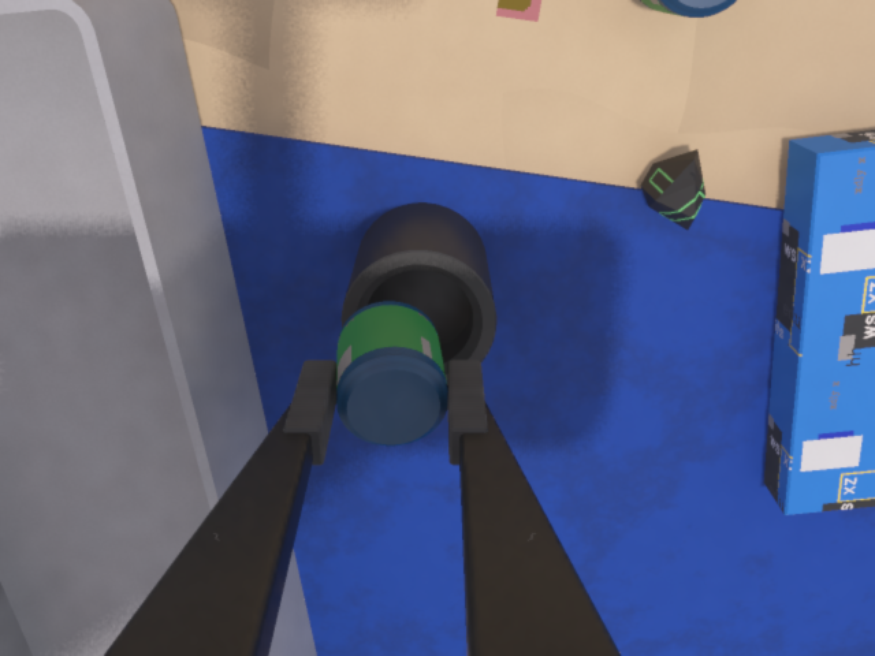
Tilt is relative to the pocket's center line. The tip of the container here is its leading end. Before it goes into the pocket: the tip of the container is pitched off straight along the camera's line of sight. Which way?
Toward the lens

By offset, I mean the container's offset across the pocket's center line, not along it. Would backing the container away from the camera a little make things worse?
Yes

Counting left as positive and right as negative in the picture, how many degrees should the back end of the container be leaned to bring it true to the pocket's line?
6.3°

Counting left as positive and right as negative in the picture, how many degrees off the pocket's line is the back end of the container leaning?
-6.3°

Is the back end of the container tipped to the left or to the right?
right

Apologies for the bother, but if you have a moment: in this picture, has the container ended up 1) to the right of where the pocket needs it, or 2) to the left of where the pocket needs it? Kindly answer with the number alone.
2

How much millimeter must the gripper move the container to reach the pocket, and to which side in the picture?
6.6 mm to the right

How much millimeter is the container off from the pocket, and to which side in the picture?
6.6 mm to the left
